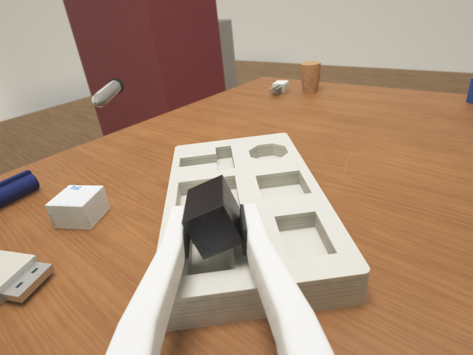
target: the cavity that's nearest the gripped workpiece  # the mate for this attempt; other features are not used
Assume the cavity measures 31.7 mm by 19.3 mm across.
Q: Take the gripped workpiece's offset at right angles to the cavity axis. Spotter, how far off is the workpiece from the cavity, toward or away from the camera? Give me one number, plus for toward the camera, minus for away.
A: +3 mm

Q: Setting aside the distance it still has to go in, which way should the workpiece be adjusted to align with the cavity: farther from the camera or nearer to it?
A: Farther

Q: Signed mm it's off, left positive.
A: -8 mm

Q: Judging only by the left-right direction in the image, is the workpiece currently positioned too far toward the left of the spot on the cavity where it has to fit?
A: No

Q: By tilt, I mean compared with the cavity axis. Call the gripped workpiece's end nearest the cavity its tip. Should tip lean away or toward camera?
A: away

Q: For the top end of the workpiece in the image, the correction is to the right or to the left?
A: right

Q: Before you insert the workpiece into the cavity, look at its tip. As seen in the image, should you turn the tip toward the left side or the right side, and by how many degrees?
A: The left side, 18.2 degrees
